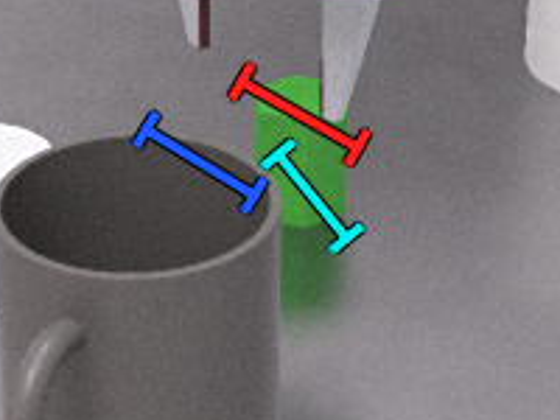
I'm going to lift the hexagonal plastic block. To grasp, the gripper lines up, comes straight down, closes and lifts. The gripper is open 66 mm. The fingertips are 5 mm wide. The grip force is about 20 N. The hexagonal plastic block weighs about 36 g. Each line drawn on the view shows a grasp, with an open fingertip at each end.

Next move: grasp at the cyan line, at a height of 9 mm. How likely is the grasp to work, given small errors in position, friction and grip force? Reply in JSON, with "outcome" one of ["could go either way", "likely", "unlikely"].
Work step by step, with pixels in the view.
Open fingertips: (278, 154) and (346, 238)
Way in: clear.
The fingers overlap it by 35 mm from their tips.
Width at the pads: 33 mm
Once gripped, the pads press on it about 10° from head-on.
Weight: about 36 g
Center of mass: (300, 151), 0 mm horizontally from the middle of where it's gripped
The pads can hold that.
Answer: {"outcome": "likely"}
